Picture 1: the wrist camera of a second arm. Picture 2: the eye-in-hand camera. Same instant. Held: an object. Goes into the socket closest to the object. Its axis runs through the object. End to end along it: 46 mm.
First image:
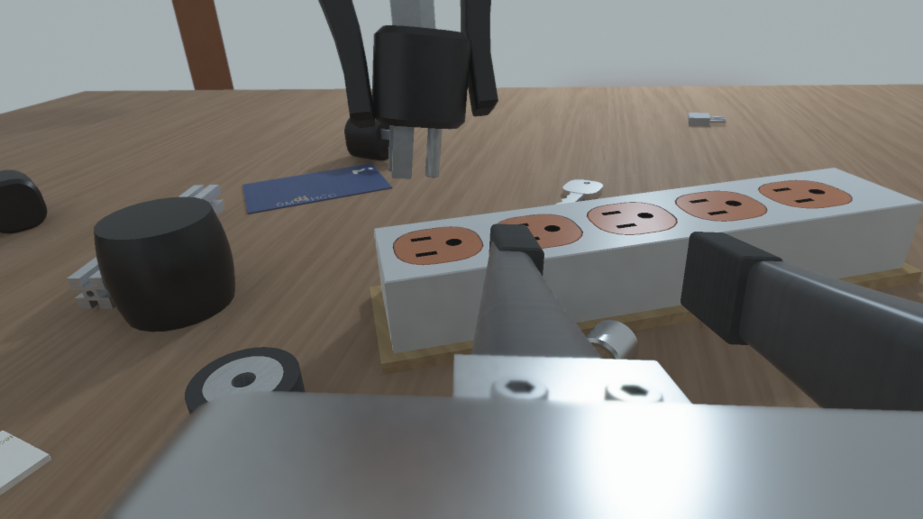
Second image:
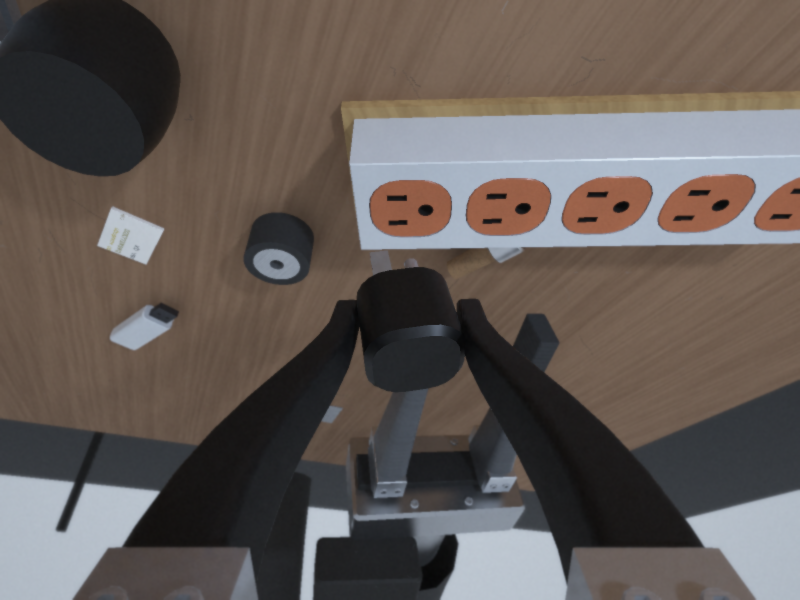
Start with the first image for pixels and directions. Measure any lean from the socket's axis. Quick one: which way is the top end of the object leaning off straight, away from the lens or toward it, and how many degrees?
Away from the lens, 10°
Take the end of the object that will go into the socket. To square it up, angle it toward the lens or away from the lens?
Away from the lens
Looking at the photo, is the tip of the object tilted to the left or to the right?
To the left.
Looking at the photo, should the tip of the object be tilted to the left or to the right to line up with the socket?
To the right.
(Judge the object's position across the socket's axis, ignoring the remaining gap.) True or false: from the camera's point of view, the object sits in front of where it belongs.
True
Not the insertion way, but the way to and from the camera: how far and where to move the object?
1.7 mm farther from the camera
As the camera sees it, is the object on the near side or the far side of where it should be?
the near side
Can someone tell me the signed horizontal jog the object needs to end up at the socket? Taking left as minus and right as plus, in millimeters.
+5.9 mm
